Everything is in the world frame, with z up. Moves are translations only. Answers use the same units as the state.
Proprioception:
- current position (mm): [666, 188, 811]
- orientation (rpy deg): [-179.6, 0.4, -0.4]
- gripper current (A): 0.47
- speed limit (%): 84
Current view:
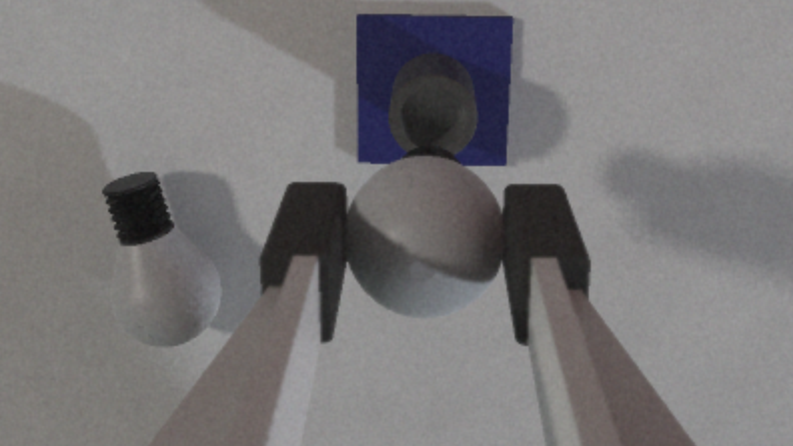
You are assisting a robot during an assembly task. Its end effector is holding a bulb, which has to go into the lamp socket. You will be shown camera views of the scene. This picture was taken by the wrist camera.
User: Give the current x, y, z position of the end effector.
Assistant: [666, 188, 811]
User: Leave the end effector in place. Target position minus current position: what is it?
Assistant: [0, 0, 0]
